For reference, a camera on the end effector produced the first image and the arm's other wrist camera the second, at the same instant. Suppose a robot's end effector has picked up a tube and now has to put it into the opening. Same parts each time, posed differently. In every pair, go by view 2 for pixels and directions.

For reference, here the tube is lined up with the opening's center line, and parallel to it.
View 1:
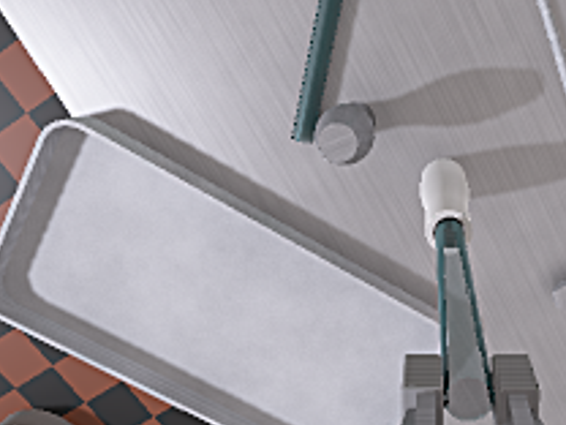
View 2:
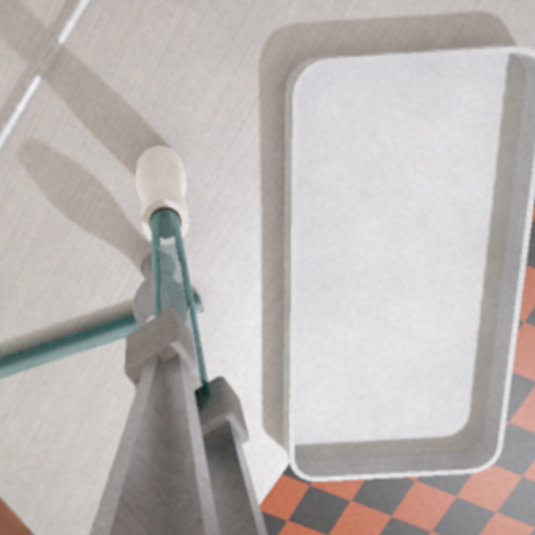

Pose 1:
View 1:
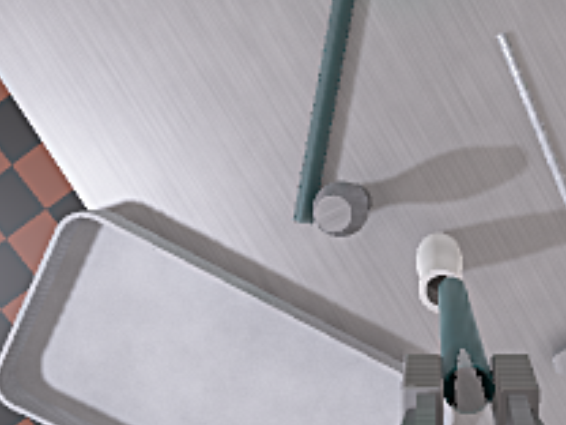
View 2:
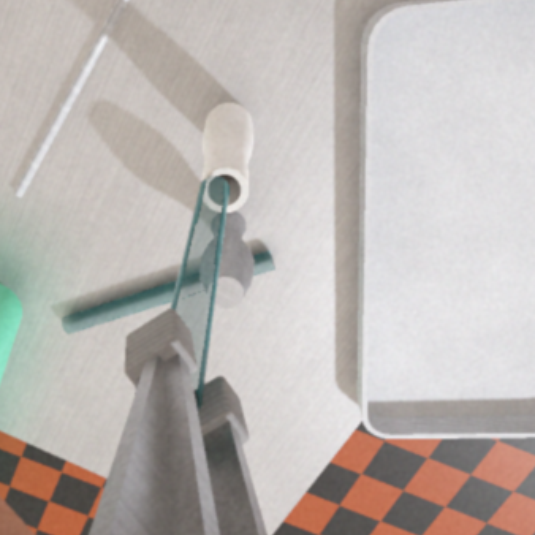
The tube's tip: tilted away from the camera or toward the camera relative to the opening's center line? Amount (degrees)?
1 deg toward
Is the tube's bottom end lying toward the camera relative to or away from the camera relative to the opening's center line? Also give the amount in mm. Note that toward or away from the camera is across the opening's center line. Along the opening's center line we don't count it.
2.2 mm toward
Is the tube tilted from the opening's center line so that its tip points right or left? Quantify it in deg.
2 deg right
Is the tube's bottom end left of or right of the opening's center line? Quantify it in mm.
3.5 mm left
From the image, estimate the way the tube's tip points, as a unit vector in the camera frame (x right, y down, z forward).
[0.15, -0.44, 0.89]
